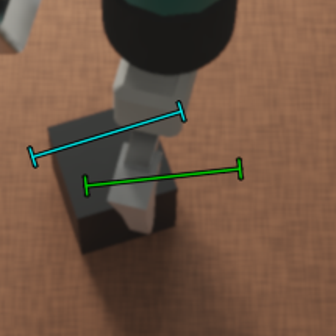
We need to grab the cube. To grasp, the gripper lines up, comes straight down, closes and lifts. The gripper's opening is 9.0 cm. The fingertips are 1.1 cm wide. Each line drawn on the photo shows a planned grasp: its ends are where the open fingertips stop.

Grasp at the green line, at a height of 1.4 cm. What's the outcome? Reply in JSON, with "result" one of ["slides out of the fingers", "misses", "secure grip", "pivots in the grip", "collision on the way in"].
{"result": "collision on the way in"}
